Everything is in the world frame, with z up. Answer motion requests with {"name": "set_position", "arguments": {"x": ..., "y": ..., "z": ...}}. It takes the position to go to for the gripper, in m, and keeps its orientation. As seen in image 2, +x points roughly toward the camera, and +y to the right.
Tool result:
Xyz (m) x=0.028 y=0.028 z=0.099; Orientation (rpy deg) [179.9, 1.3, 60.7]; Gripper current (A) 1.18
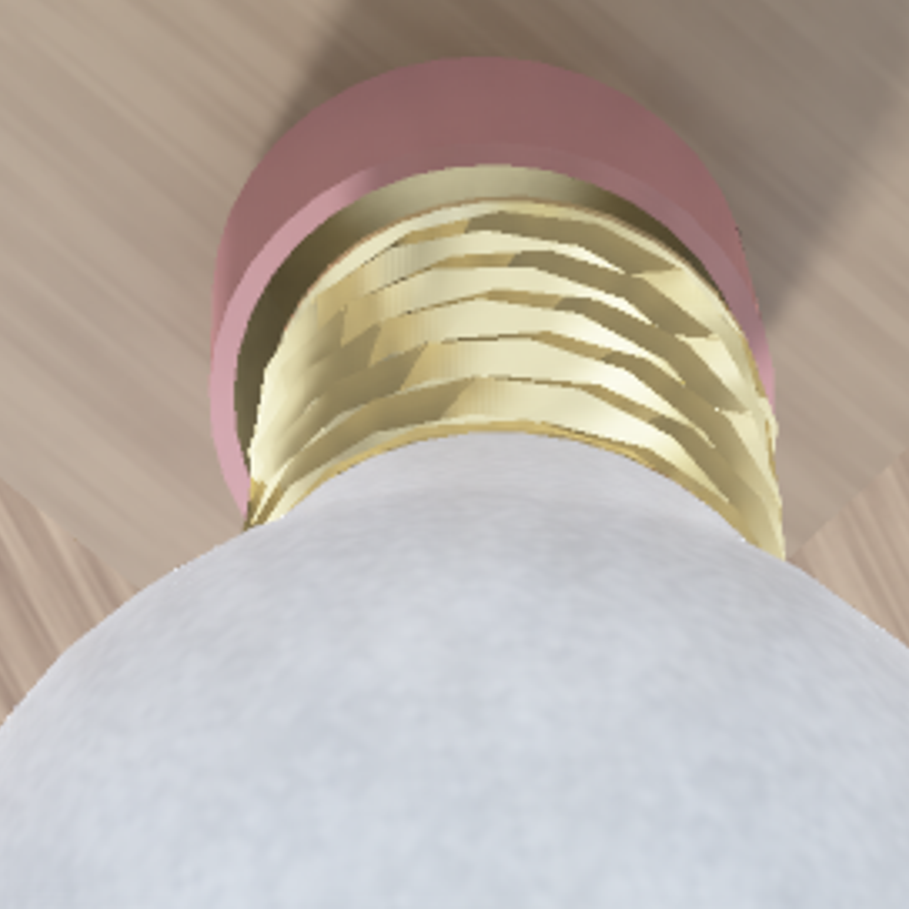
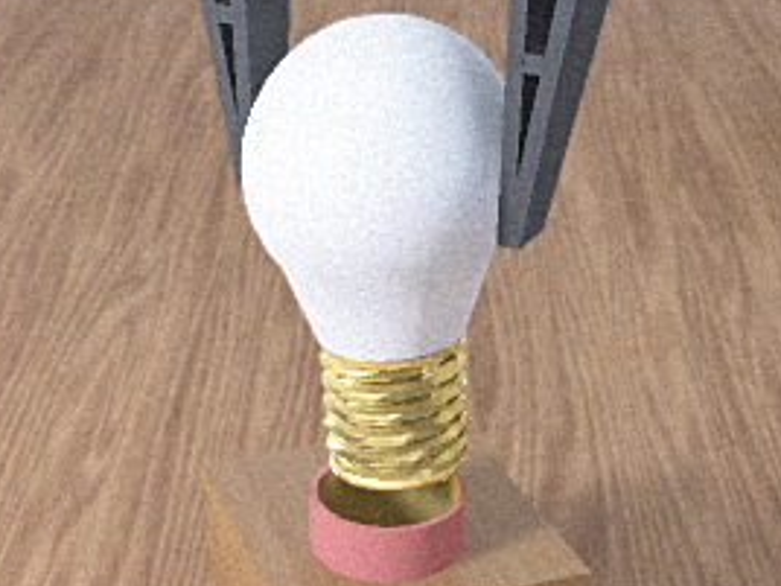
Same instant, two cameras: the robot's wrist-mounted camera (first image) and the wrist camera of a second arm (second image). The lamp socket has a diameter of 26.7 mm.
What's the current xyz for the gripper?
x=0.028 y=0.028 z=0.099

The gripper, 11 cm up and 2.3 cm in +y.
{"name": "set_position", "arguments": {"x": 0.028, "y": 0.051, "z": 0.209}}
